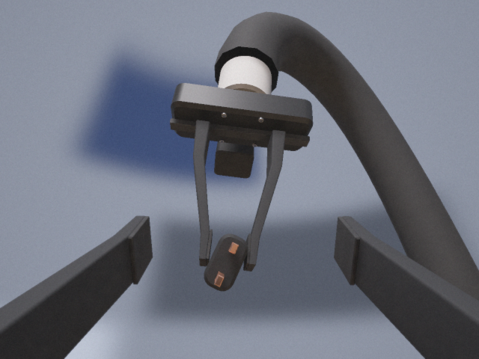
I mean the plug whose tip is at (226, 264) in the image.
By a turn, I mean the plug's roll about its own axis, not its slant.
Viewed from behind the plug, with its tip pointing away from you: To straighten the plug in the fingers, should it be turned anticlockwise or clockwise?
Clockwise
